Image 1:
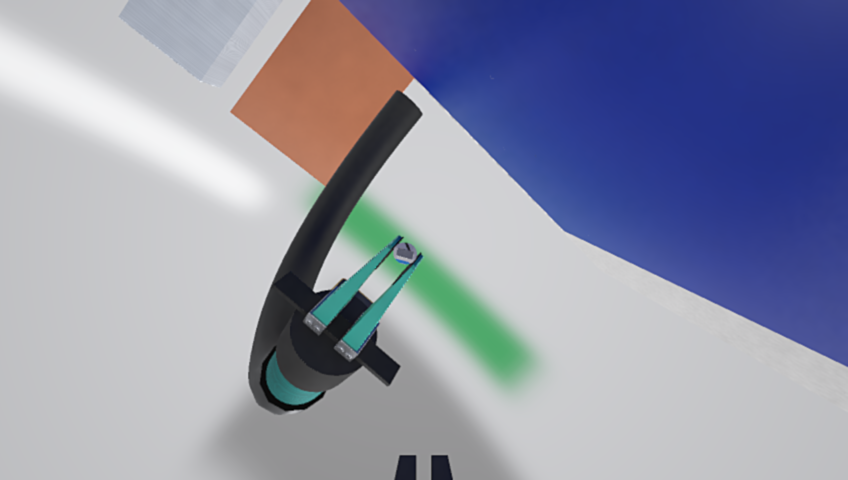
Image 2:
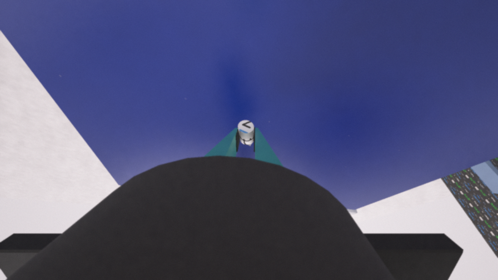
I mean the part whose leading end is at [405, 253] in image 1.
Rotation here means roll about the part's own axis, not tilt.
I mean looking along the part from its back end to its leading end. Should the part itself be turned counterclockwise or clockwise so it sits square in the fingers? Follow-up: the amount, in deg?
counterclockwise, 26 degrees

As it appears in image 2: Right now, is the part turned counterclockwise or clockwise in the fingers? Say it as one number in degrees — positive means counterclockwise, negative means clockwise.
-26
